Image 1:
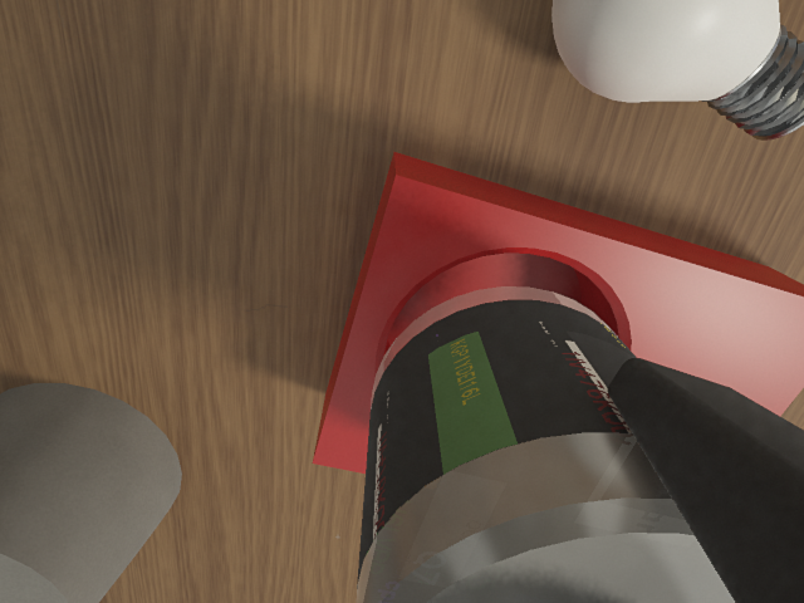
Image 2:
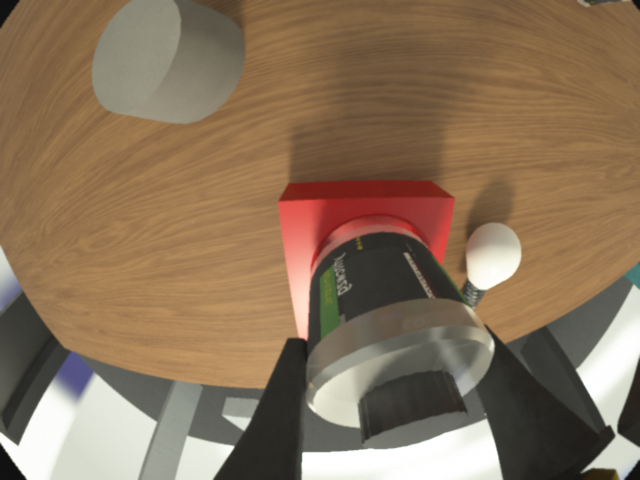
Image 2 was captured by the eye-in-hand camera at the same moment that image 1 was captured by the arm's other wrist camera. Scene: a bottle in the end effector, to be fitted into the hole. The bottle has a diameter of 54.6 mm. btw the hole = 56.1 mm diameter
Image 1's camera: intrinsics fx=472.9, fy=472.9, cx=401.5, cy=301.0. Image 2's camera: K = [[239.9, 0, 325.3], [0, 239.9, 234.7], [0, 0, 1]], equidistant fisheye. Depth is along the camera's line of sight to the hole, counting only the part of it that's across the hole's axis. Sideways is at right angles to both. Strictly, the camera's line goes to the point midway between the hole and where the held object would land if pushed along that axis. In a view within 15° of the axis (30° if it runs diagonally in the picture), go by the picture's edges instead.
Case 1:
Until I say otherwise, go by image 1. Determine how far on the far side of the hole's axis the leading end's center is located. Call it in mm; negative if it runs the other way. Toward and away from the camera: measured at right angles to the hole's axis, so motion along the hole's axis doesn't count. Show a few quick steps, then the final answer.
Image 1: leading end at [497, 399], hole at [502, 368]
Image 2: leading end at [372, 280], hole at [373, 271]
Let g be the gap along the axis, d the offset away from image 1's camera, and s the offset to the right in image 1
s ≈ -3.4 mm
In image 1 it looks 5.9 mm out along the axis: 0.59 g + 0.8 d + 0.02 s = 5.9
In image 2 it looks -1.3 mm across the axis (right is positive): -0.93 d + 0.37 s = -1.3
Solving: g = 10.1 mm, d = 0.0 mm
So: 0.0
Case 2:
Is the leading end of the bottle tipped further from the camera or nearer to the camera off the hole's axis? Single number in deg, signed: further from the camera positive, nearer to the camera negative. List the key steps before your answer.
Leading end at [497, 399]
30 mm back along its center line: [535, 511]
If it were straight, that would be at [536, 516]
The difference has a component of 5.2 px nearer to the camera
At about 4.33 px/mm, that's 5.2 / 4.33 = 1.2 mm
Its tail end leans asin(1.2 / 30) = 2° that way, so its leading end points further from the camera
So: 2
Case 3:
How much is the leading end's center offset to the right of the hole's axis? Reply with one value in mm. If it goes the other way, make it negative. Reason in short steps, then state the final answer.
Leading end at [497, 399], hole at [502, 368]
Gap along the axis ≈ 10.0 mm
Pushed straight in, it lands at [488, 373]
Its miss has a component of 14.7 px to the left
Scale that way ≈ 4.29 px/mm
Offset = 14.7 / 4.29 = 3.4 mm
So: -3.4
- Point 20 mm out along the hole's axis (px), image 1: [525, 425]
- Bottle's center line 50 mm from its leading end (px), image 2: [402, 381]
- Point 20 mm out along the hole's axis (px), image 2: [381, 300]
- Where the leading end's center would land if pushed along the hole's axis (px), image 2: [369, 267]
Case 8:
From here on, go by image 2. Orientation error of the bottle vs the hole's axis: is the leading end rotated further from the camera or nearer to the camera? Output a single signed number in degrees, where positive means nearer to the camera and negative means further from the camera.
-1
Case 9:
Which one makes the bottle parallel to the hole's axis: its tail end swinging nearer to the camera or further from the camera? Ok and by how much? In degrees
Further, 1°
